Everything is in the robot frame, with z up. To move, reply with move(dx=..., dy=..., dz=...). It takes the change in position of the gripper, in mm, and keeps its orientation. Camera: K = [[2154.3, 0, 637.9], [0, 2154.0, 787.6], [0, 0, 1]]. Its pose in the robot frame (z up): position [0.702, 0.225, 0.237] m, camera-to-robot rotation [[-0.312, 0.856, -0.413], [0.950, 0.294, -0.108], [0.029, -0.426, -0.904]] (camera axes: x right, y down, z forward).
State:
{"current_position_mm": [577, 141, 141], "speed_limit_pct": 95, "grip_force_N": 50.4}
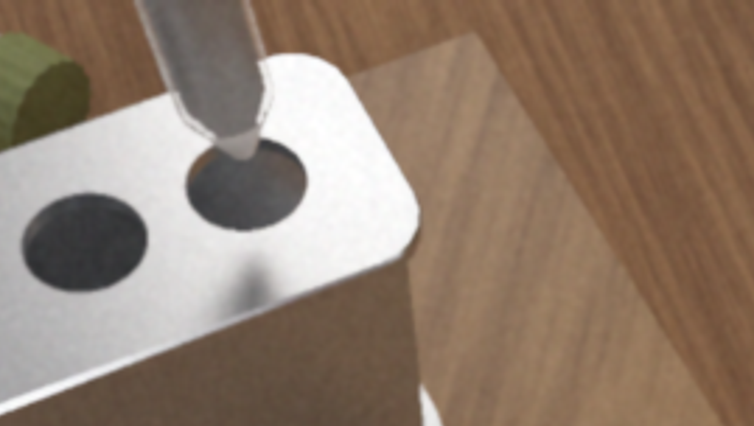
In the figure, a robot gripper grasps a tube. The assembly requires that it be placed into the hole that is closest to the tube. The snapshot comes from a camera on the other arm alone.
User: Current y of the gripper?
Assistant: 141
